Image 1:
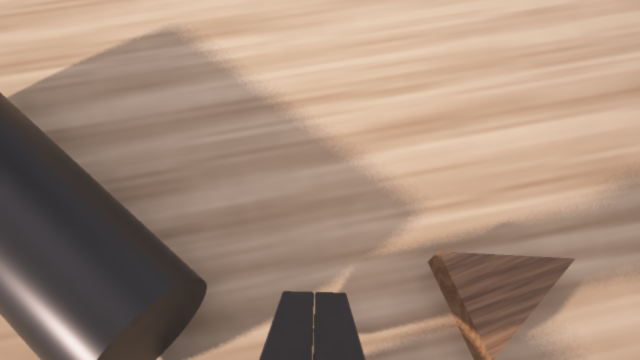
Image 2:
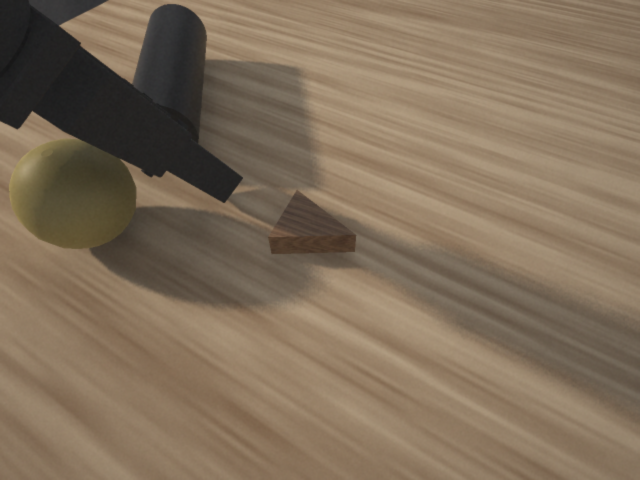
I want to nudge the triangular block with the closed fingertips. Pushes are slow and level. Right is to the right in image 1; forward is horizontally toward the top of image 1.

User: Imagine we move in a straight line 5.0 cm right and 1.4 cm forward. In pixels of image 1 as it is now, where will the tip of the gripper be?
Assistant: (477, 272)

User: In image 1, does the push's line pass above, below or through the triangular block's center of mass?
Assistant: Above it

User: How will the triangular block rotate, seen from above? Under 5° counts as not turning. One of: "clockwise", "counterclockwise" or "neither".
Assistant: clockwise
